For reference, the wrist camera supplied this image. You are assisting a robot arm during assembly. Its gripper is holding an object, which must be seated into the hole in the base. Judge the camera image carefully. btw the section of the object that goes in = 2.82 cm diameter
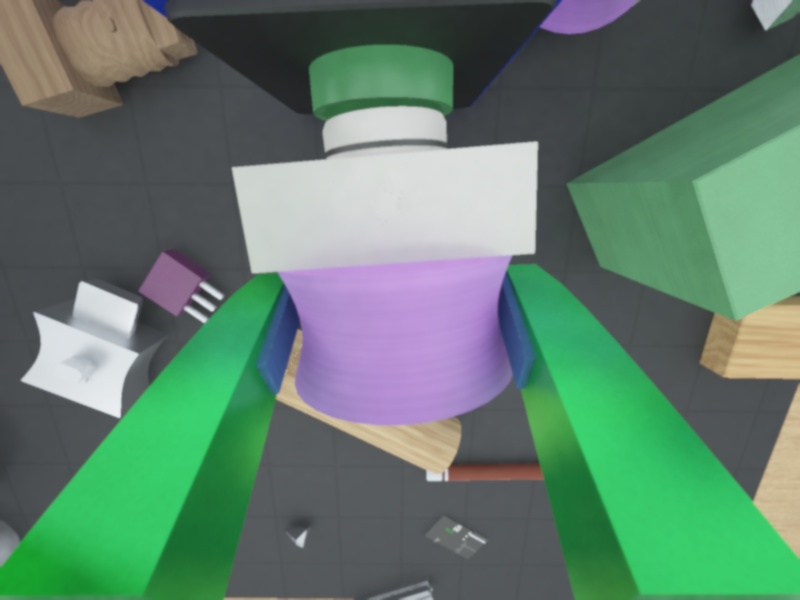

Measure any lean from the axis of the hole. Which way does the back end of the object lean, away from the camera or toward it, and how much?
Toward the camera, 2 degrees.
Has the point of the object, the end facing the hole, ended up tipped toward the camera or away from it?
Away from it
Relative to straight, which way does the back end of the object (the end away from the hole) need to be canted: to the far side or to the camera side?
Far side
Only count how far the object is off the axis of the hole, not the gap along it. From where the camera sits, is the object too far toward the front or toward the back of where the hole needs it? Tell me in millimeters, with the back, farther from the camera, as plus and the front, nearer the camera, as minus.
-19.0 mm
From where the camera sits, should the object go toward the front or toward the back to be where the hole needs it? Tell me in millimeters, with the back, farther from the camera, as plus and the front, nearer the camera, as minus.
+19.0 mm
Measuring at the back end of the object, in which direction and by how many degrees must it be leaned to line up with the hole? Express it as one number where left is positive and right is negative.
+2°
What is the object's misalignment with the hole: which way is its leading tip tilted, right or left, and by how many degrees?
Left, 2 degrees
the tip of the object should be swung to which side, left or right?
right
